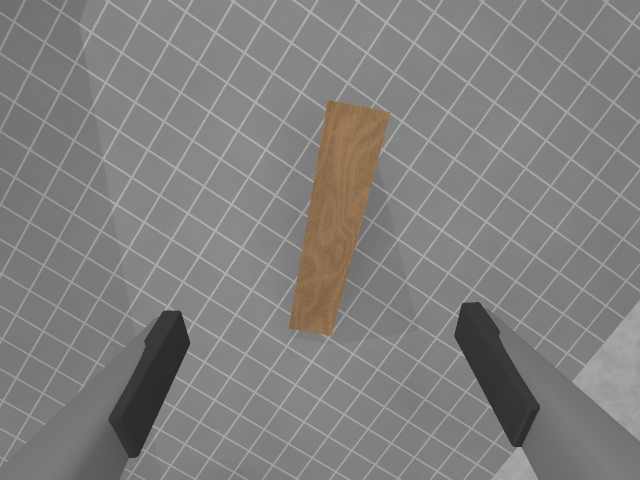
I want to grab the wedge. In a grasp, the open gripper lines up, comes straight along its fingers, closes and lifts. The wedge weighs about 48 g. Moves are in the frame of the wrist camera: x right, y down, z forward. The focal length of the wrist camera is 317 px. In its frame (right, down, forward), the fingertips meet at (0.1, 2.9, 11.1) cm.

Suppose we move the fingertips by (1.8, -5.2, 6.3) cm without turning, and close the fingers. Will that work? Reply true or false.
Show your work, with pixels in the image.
Open fingertips: (266, 201) and (439, 196)
Their height above the table: 0.8 cm
Way in: clear.
The fingers overlap it by 2.5 cm from their tips.
Width at the pads: 2.7 cm
Once gripped, the pads press on it head-on.
Weight: about 48 g
Center of mass: (335, 205)
The pads can hold that.
Answer: true

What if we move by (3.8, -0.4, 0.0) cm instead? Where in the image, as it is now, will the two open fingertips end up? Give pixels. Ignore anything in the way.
(295, 316) and (565, 309)

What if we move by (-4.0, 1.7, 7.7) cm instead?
(173, 319) and (333, 314)

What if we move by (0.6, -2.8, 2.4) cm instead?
(225, 247) and (447, 241)

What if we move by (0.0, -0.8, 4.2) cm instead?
(223, 287) and (419, 282)
